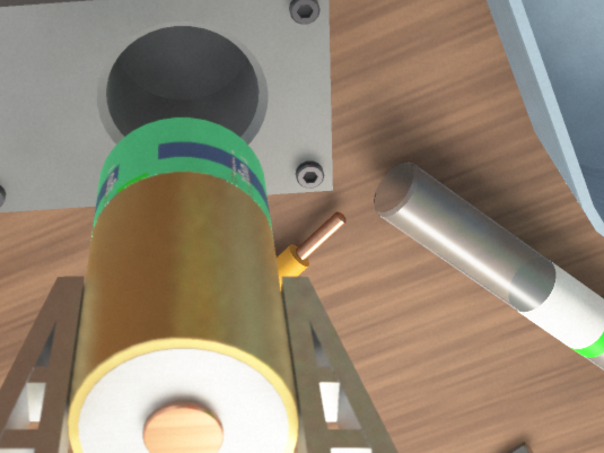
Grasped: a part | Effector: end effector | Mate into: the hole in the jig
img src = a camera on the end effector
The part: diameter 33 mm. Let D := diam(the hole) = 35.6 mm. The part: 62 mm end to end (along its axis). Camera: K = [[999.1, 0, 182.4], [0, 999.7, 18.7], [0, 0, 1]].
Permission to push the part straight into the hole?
Yes. It's lined up and straight, so push it straight in.
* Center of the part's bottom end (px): (182, 189)
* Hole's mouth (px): (182, 99)
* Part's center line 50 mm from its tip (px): (183, 374)
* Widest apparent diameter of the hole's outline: 154 px
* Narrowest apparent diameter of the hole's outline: 135 px
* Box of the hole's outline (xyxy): [105, 29, 259, 164]
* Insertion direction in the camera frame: [0.00, -0.41, 0.91]
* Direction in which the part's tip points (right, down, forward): [0.00, -0.40, 0.91]
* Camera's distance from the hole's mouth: 23.2 cm
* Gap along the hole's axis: 37 mm
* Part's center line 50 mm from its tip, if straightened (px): (181, 375)
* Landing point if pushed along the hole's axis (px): (182, 99)
